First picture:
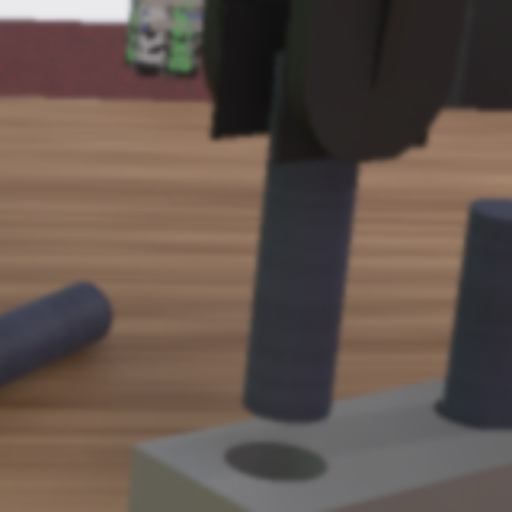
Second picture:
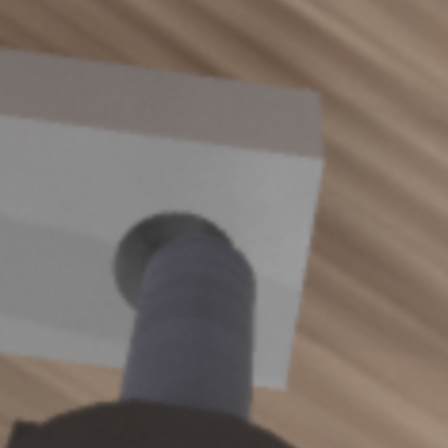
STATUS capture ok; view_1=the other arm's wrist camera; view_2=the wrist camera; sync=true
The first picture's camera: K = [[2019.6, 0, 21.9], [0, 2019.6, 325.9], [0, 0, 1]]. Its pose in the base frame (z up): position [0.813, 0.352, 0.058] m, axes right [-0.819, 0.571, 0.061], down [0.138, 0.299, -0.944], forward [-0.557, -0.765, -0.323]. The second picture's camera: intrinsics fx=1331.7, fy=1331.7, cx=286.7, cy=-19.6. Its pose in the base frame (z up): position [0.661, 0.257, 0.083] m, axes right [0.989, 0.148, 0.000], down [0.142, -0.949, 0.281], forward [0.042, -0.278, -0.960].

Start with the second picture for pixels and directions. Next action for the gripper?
Shift the gripped peg 2.3 mm to the left and 3.2 mm away from the viewer. Then guide it straight in.
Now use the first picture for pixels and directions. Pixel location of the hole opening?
(275,461)
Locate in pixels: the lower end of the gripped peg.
(286,407)
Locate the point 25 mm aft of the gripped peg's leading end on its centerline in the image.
(309,195)
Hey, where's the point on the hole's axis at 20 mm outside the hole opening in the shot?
(293,298)
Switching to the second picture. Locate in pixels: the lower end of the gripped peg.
(199,286)
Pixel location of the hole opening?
(176,269)
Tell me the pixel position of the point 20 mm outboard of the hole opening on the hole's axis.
(157,389)
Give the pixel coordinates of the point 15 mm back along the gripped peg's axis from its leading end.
(187,382)
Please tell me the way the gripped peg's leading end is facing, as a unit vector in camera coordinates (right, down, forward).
[0.00, -0.28, 0.96]
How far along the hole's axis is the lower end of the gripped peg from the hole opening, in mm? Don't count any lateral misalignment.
8.3 mm
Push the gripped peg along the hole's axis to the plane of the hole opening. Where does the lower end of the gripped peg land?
(204,243)
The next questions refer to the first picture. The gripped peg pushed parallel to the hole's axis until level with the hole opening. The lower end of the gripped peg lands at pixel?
(278,474)
